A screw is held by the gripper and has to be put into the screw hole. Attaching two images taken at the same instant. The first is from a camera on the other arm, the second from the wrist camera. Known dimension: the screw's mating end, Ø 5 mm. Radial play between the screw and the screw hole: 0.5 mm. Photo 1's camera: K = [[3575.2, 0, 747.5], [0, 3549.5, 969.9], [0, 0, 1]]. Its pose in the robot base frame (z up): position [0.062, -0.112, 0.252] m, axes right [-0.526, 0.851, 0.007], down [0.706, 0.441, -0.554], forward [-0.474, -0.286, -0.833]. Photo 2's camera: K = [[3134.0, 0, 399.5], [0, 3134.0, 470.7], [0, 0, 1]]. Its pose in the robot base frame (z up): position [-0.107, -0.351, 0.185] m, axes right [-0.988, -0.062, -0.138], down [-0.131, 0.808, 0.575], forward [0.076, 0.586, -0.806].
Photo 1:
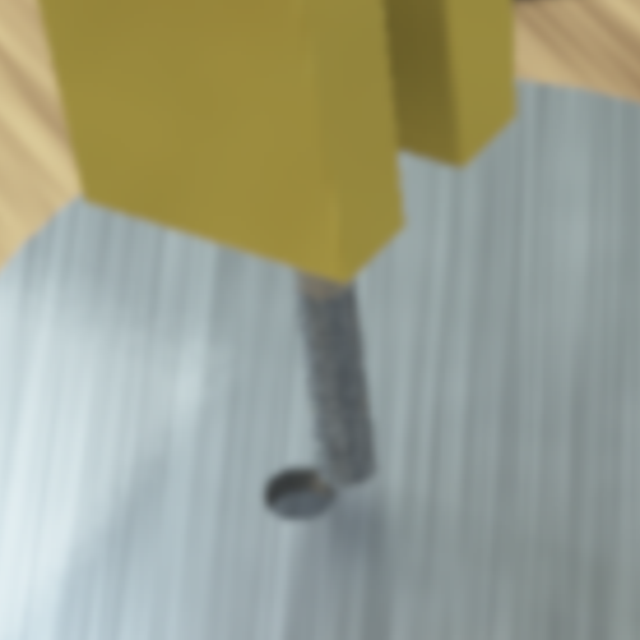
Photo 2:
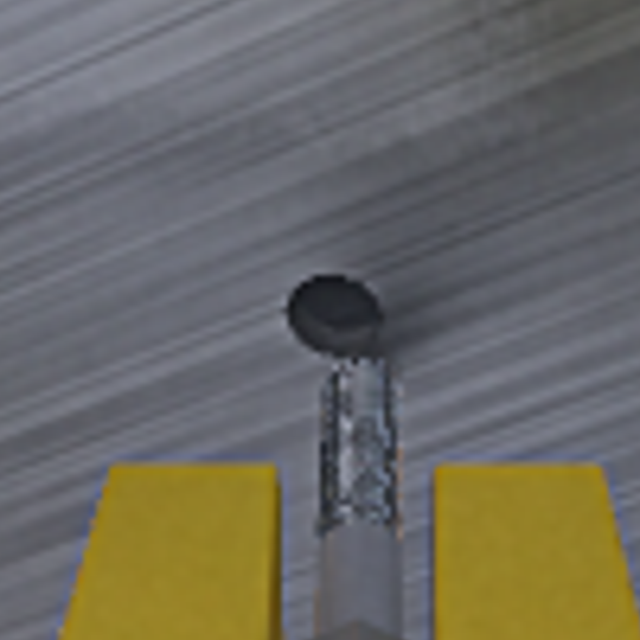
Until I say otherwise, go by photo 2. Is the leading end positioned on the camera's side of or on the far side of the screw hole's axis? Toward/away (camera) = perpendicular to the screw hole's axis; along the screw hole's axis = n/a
far side
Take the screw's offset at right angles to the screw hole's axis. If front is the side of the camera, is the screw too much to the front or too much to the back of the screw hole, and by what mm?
Too much to the back, 3 mm.
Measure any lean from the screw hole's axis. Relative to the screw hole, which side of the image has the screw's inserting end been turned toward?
Left
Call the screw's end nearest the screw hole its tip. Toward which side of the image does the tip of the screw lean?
Left
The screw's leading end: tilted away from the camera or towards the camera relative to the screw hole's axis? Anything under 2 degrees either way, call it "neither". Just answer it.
away
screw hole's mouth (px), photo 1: (299, 493)
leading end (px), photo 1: (348, 471)
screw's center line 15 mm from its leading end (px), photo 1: (330, 324)
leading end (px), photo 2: (363, 392)
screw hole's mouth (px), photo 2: (334, 316)
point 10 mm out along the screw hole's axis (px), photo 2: (308, 407)
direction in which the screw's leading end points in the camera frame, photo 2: [0.00, -0.50, 0.87]
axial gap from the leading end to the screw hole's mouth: 3 mm
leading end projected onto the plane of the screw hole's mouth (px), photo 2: (369, 369)
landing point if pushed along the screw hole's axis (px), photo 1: (350, 492)
